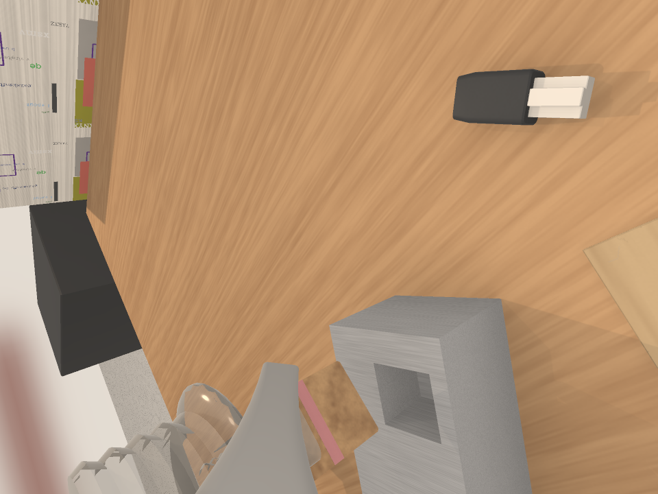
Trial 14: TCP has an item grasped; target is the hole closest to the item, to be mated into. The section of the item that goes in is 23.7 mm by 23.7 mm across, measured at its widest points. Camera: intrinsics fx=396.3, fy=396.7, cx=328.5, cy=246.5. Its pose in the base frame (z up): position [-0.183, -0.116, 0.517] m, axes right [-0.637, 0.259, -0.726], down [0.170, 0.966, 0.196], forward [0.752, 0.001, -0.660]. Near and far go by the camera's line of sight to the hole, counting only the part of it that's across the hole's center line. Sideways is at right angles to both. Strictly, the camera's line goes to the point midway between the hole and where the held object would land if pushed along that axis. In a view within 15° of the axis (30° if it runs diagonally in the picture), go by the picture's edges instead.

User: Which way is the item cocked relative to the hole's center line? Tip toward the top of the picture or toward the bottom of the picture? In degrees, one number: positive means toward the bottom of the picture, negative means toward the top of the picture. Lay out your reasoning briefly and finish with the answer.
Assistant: Tip at (341, 404)
10 mm back along its center line: (318, 419)
If it were straight, that would be at (318, 419)
The difference has a component of 0.0 px toward the bottom of the picture
At about 3.38 px/mm, that's 0.0 / 3.38 = 0.0 mm
Its back end leans asin(0.0 / 10) = 0° that way
Final answer: 0

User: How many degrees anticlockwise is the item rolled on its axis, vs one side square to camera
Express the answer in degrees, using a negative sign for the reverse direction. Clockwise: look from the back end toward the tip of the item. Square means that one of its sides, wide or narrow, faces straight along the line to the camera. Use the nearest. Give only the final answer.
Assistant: -1

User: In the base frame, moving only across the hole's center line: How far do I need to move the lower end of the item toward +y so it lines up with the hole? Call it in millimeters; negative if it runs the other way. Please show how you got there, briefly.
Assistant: Move toward the bottom of the picture ≈ 10.9 mm, along [-0.48, 0.88, 0.00]
Move away from the viewer ≈ -1.1 mm, along [0.88, 0.48, 0.00]
y: 10.9 × 0.88 + -1.1 × 0.48 = 9.1 mm
Final answer: 9.1

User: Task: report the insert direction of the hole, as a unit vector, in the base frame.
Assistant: [0.00, 0.00, -1.00]

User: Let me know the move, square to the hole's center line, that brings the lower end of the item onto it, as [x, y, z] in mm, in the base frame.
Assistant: [-6.2, 9.0, 0.0]

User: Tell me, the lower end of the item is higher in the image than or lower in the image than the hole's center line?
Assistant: Higher

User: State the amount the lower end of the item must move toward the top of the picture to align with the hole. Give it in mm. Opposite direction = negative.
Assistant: -10.9

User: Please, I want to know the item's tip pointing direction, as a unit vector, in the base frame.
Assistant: [0.00, 0.00, -1.00]

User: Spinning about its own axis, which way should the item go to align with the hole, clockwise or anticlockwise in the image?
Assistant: It should go clockwise.

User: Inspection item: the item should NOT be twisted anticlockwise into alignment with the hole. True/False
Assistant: True

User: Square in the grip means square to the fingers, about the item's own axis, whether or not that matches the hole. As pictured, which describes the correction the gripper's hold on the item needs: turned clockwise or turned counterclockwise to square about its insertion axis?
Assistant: It needs to be turned counterclockwise.

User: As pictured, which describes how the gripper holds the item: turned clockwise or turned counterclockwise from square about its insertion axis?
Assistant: It's held turned clockwise from square.
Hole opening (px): (405, 401)
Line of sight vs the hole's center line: 48°

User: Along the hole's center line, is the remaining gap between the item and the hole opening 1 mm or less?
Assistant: No
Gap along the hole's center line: 23.6 mm
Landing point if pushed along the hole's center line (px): (386, 375)
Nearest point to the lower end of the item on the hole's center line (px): (361, 434)
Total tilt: 0°
